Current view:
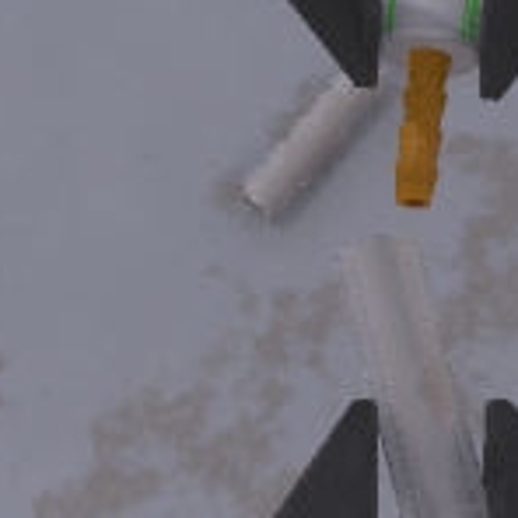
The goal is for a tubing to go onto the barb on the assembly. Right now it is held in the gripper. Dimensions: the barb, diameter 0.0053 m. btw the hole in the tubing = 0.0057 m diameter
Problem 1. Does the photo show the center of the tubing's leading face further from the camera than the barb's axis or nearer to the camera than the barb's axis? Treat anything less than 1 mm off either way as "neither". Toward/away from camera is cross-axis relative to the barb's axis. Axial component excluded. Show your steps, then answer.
Leading end at (376, 248), barb at (412, 202)
Gap along the axis ≈ 12.0 mm
Pushed straight on, it lands at (389, 139)
Its miss has a component of 60.0 px nearer to the camera
Scale that way ≈ 3.1 px/mm
Offset = 60.0 / 3.1 = 19.4 mm
Answer: nearer

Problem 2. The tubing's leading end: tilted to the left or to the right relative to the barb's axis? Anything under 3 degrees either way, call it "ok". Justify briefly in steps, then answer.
Leading end at (376, 248)
20 mm back along its center line: (425, 434)
If it were straight, that would be at (353, 440)
The difference has a component of 71.1 px to the right
At about 10.08 px/mm, that's 71.1 / 10.08 = 7.1 mm
Its back end leans asin(7.1 / 20) = 21° that way, so its leading end points to the left
Answer: left

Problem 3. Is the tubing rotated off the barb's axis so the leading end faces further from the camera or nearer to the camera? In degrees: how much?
further, 2 degrees

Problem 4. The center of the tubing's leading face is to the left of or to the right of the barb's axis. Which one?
left

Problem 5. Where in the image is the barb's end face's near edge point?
(413, 197)

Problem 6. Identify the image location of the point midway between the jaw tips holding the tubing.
(431, 441)

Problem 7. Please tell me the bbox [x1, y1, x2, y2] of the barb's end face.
[395, 196, 430, 208]

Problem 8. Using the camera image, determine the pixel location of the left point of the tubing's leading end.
(334, 258)

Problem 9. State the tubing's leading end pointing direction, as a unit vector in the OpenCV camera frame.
[-0.26, -0.94, 0.23]

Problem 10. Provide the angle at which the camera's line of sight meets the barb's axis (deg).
71 degrees
